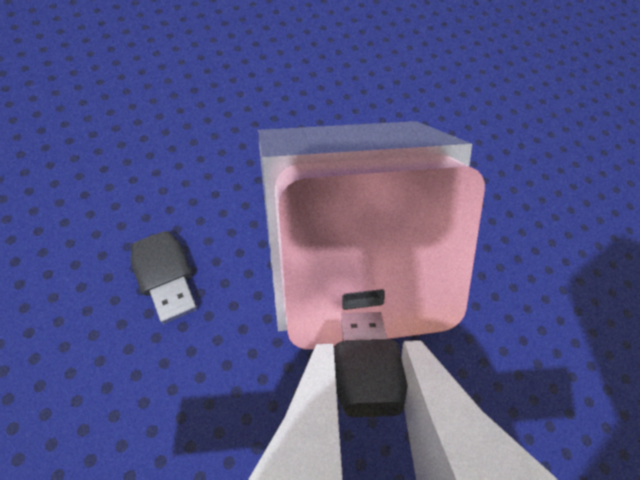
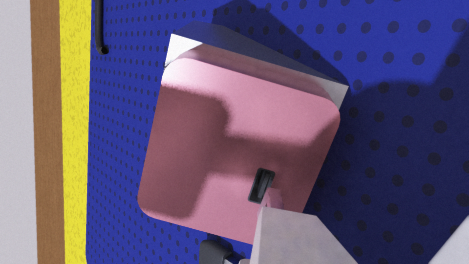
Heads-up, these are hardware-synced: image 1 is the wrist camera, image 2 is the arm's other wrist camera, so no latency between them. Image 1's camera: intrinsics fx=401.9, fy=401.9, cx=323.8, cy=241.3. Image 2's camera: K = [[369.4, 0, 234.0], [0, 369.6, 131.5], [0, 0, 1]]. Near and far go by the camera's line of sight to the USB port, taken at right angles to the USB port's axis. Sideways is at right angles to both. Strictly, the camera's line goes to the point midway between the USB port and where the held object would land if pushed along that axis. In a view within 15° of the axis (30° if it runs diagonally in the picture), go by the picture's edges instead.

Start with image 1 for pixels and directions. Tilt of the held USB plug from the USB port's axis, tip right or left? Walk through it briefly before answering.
Tip at [361, 317]
30 mm back along its center line: [373, 405]
If it were straight, that would be at [394, 392]
The difference has a component of 24.1 px left
At about 4.25 px/mm, that's 24.1 / 4.25 = 5.7 mm
Its back end leans asin(5.7 / 30) = 11° that way, so its tip points right
So: right
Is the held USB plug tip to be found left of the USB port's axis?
yes
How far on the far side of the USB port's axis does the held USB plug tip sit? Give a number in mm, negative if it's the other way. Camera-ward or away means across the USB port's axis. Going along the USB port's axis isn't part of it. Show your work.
Image 1: tip at [361, 317], USB port at [363, 299]
Image 2: tip at [268, 201], USB port at [261, 186]
Let g be the gap along the axis, d the offset away from image 1's camera, and s the offset to the right in image 1
s ≈ -2.9 mm
In image 1 it looks 4.5 mm out along the axis: 0.6 g + 0.8 d + 0.02 s = 4.5
In image 2 it looks 2.3 mm across the axis (right is positive): 1.0 d - 0.05 s = 2.3
Solving: g = 4.7 mm, d = 2.2 mm
So: +2.2
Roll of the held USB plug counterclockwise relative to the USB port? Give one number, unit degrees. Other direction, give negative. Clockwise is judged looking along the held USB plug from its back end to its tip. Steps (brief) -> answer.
Across its tip, its midline runs from [341, 318] to [381, 316]
Matched to the USB port, that would run from [341, 317] to [381, 317]
So it's rolled about 1° counterclockwise
So: +1
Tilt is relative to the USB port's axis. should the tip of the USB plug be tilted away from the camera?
yes
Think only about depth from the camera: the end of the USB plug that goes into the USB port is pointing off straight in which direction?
Toward the camera
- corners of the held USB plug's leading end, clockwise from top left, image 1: [341, 312], [381, 311], [380, 322], [341, 323]
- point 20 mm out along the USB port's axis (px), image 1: [383, 341]
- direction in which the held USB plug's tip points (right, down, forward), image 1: [-0.02, -0.54, 0.84]
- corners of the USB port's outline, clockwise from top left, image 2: [259, 168], [274, 172], [262, 203], [248, 199]
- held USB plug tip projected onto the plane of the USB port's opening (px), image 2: [268, 193]
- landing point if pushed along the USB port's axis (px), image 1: [357, 308]
